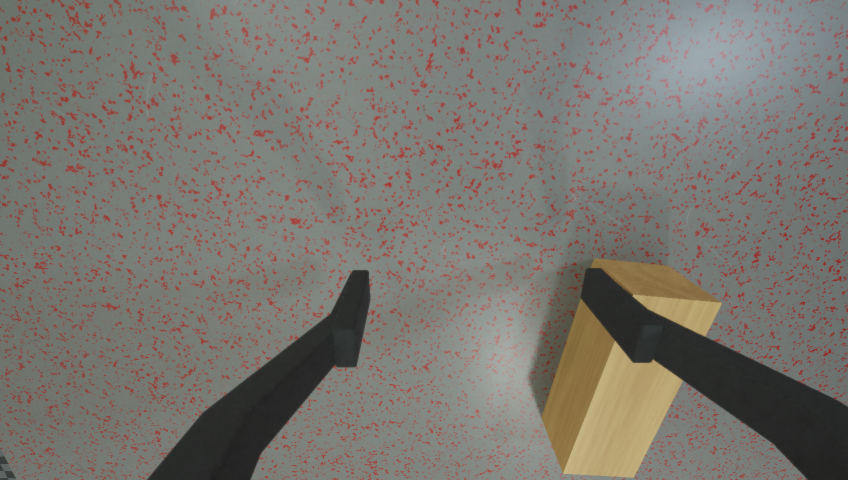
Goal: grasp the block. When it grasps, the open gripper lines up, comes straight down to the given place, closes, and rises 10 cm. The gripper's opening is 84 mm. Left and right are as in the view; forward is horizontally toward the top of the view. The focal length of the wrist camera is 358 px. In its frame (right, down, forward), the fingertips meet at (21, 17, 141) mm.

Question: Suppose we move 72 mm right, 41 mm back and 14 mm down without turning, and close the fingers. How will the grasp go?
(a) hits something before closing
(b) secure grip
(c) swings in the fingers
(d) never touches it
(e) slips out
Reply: b

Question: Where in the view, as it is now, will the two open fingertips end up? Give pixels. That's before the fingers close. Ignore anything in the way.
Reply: (529, 344) and (702, 341)

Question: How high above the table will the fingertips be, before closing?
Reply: 9 mm
